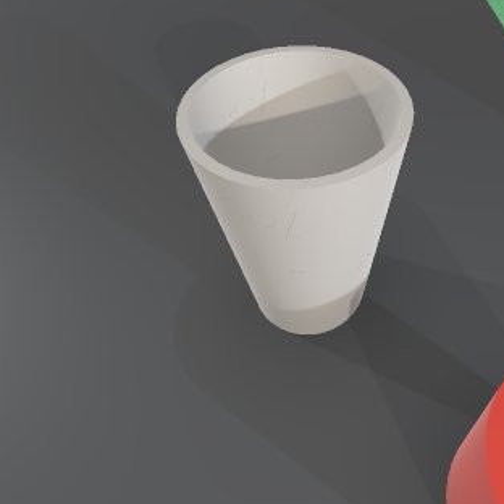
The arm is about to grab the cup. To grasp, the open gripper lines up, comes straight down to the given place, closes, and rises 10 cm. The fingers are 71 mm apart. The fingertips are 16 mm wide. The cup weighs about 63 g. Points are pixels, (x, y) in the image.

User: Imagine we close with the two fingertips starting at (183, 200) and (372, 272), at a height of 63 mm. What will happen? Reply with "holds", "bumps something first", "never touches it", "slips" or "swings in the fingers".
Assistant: holds
